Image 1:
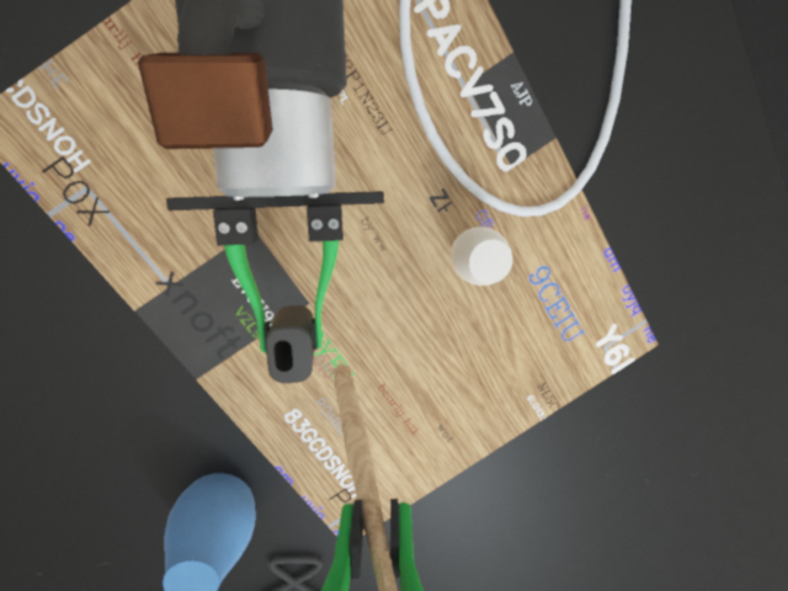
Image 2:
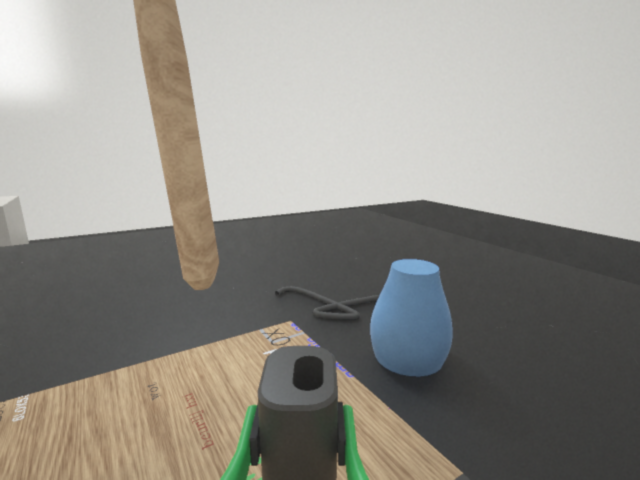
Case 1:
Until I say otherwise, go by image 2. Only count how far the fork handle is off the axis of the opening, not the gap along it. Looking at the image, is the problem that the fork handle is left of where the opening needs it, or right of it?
It's left of it.

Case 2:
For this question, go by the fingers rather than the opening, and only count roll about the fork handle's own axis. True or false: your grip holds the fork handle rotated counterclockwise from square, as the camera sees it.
True

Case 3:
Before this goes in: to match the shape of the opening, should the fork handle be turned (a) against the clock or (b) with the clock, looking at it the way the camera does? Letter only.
b

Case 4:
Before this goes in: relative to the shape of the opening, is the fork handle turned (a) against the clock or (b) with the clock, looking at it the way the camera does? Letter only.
a

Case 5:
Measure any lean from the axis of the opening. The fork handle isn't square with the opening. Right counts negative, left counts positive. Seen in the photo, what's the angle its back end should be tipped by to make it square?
-4°

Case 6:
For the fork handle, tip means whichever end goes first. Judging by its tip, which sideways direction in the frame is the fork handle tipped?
Right

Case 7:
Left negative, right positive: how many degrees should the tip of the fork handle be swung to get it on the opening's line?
-4°

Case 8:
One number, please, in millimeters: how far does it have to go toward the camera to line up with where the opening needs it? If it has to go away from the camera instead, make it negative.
+6 mm
